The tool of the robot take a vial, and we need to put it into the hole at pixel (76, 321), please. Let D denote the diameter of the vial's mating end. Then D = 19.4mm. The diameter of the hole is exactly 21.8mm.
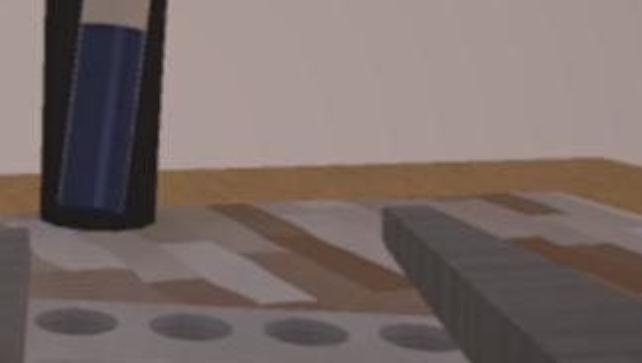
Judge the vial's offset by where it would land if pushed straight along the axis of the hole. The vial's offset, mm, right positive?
3 mm
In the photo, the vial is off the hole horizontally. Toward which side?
The right side
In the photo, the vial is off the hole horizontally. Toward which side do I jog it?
The left side
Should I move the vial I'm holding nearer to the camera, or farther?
I should move it nearer.
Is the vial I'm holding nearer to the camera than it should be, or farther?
It's farther than it should be.
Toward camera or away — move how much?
52 mm toward the camera.
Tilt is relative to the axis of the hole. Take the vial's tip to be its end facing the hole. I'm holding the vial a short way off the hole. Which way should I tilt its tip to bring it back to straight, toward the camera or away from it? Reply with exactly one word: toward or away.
away
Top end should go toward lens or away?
toward
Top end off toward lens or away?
away
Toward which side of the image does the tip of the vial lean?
Left
